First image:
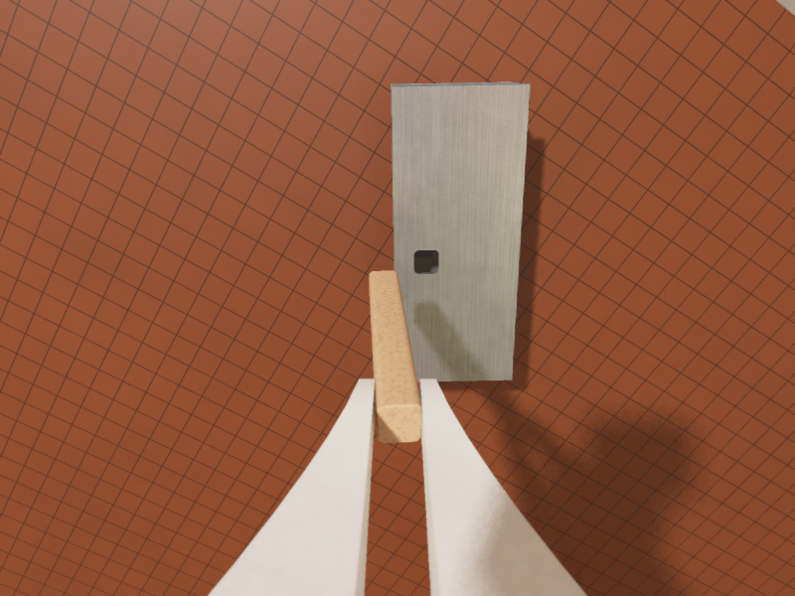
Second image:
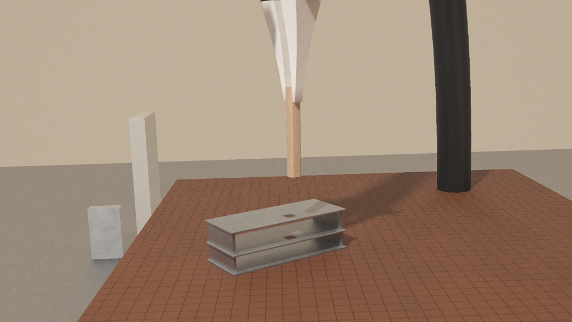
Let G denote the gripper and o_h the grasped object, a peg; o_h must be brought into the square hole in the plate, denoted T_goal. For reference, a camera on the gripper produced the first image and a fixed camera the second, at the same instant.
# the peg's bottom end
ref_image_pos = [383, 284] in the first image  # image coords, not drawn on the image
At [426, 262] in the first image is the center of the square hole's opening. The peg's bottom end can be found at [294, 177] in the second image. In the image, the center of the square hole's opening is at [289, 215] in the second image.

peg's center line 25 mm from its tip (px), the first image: [387, 313]
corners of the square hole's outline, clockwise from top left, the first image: [413, 250], [439, 250], [438, 273], [414, 274]
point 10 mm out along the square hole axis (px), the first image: [427, 269]
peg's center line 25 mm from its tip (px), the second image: [293, 150]
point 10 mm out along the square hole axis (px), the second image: [289, 205]
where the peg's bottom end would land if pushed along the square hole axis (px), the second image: [295, 220]
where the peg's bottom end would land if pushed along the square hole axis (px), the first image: [384, 250]
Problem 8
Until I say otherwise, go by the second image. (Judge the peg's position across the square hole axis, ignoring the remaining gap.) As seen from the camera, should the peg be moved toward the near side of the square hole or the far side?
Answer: far
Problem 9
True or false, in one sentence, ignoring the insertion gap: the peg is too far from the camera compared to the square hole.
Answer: False, it is not too far from the camera.
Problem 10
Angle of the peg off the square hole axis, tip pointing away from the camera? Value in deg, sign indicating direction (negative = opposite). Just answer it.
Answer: -4.1
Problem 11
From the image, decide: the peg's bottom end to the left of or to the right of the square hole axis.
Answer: right
